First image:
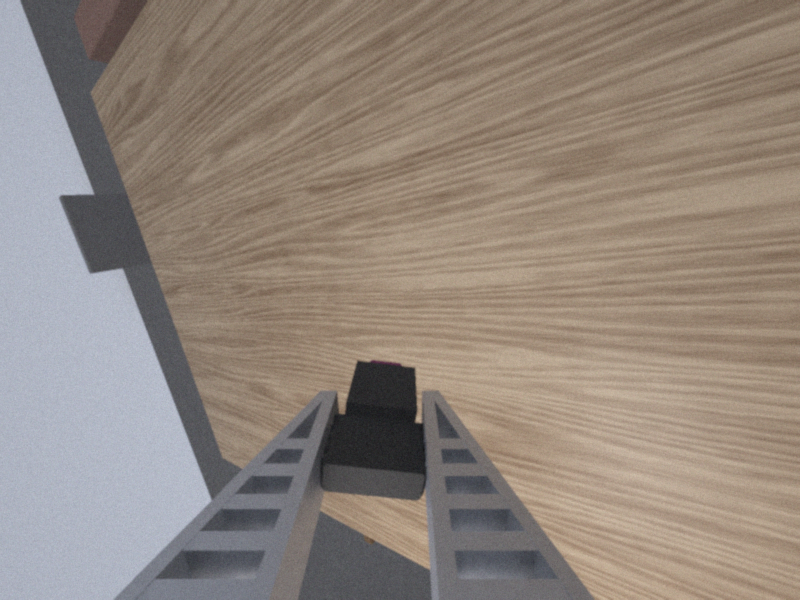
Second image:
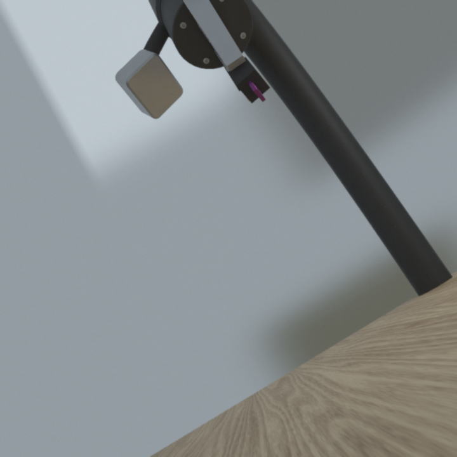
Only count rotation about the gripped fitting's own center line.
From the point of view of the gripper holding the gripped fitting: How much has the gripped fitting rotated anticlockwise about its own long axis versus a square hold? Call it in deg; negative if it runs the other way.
-7.9
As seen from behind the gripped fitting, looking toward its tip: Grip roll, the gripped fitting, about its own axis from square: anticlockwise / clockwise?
clockwise
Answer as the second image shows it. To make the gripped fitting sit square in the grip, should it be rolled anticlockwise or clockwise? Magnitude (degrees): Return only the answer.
7.9 degrees clockwise
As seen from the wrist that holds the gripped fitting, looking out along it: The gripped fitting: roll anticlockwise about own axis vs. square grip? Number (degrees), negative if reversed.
-7.9
